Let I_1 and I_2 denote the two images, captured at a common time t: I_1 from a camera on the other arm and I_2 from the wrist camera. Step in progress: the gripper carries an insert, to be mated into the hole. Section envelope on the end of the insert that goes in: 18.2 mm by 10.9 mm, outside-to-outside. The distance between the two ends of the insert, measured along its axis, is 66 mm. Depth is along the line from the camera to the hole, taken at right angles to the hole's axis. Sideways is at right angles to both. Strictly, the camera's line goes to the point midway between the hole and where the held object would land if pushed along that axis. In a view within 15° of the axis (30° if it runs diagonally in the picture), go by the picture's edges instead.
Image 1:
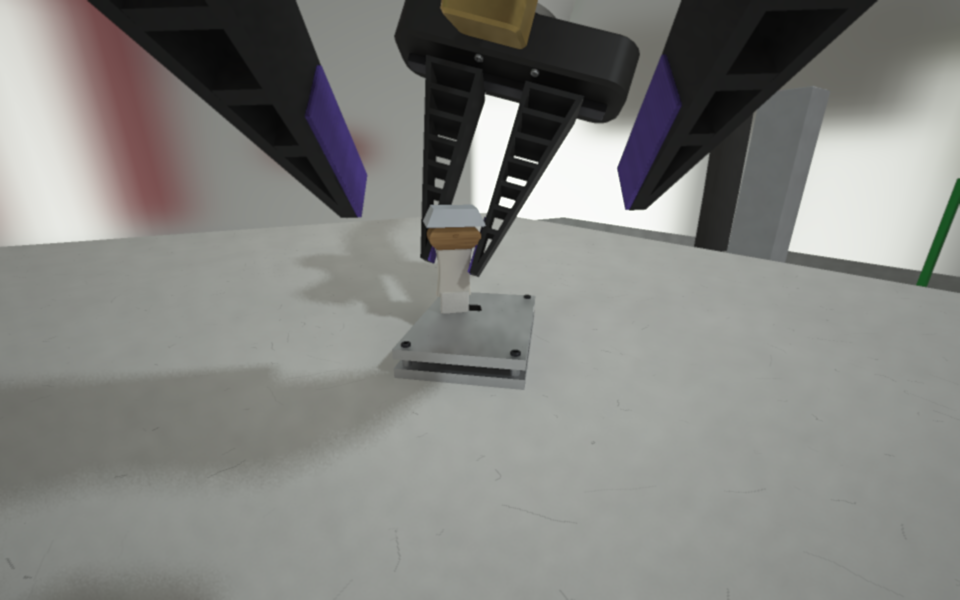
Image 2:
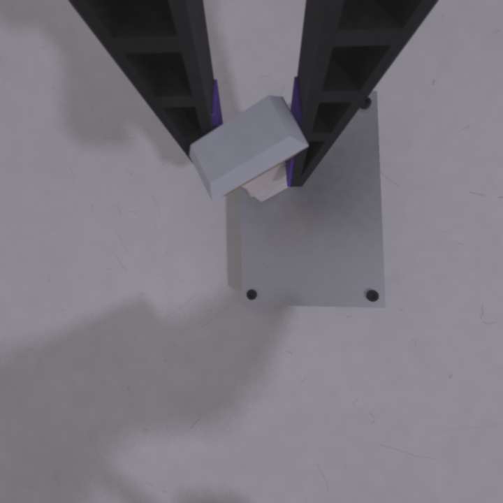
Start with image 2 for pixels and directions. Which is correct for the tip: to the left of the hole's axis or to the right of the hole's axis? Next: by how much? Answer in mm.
Left, 11 mm
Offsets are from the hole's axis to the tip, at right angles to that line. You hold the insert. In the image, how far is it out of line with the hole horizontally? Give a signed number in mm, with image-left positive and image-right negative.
+11 mm
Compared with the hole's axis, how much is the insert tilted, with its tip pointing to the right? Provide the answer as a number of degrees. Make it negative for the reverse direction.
0
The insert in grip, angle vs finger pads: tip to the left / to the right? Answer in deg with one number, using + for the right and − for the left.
12
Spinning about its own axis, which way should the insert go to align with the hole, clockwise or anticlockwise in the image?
It should go clockwise.
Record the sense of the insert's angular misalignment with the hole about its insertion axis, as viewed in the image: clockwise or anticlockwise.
anticlockwise
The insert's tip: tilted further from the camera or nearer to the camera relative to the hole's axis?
Further
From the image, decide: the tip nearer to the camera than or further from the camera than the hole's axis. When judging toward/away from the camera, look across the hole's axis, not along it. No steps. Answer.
Nearer
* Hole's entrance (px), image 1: (468, 307)
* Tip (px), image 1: (453, 309)
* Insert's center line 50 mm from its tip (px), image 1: (453, 234)
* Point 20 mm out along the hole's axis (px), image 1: (468, 278)
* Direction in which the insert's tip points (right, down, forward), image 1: [-0.04, 0.91, 0.41]
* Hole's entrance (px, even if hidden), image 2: (287, 168)
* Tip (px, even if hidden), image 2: (271, 184)
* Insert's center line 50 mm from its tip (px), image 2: (250, 157)
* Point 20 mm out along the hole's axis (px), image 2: (281, 154)
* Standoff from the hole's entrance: 1 mm
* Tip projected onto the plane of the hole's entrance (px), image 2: (272, 185)
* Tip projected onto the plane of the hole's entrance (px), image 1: (453, 310)
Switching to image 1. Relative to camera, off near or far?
Near
